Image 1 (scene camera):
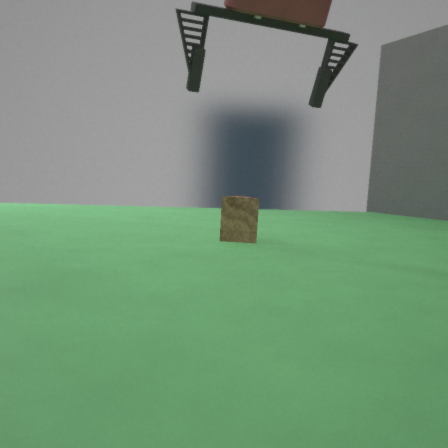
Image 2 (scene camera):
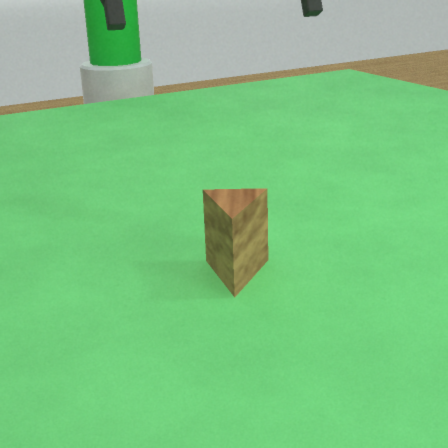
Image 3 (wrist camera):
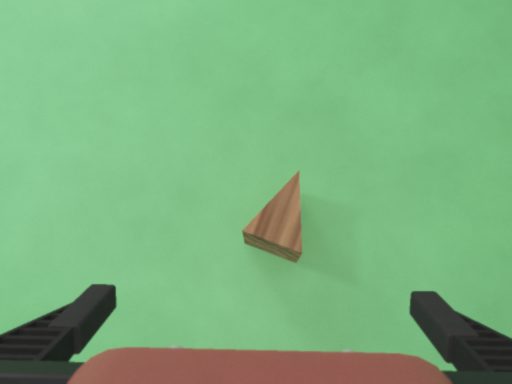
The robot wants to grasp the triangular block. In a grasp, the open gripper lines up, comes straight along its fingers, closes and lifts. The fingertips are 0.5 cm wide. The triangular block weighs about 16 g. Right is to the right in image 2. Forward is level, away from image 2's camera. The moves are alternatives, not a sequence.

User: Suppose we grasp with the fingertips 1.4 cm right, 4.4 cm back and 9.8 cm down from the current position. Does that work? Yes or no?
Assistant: Yes

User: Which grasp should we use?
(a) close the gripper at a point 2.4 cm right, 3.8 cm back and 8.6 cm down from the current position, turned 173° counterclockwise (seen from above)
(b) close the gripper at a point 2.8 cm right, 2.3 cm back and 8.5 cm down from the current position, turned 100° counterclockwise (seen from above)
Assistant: (a)

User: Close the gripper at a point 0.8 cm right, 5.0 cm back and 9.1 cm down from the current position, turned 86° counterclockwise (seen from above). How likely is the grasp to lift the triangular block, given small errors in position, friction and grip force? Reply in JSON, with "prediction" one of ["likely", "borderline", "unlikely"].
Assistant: {"prediction": "borderline"}

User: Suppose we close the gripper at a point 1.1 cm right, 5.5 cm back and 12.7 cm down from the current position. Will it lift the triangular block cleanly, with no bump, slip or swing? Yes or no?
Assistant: No

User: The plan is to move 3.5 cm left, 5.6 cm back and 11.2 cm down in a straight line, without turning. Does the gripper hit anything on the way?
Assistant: Yes.
